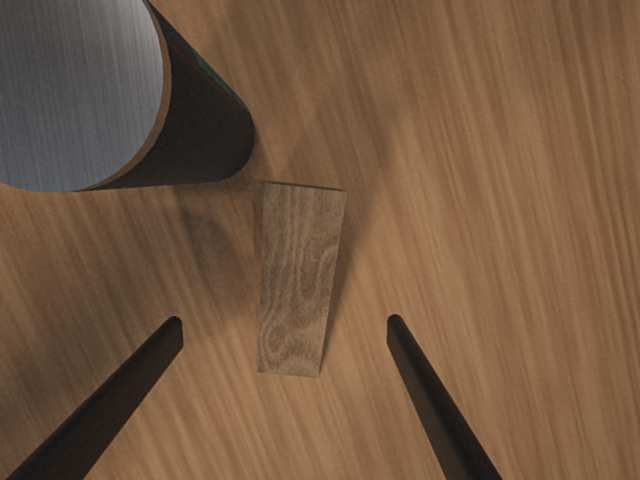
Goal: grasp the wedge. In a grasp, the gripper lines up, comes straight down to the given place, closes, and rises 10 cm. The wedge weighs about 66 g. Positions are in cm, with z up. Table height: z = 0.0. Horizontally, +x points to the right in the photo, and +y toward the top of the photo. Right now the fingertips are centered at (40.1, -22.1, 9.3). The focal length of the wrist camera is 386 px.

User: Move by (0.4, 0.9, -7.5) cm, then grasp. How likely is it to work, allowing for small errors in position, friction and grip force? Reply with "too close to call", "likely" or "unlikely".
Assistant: likely

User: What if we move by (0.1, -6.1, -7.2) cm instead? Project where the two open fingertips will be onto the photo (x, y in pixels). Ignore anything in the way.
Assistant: (234, 384) and (361, 382)

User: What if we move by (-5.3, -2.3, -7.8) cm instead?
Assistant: (137, 317) and (265, 316)

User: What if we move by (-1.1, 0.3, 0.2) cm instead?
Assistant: (148, 326) and (355, 324)

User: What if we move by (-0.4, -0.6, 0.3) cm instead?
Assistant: (171, 353) and (376, 350)
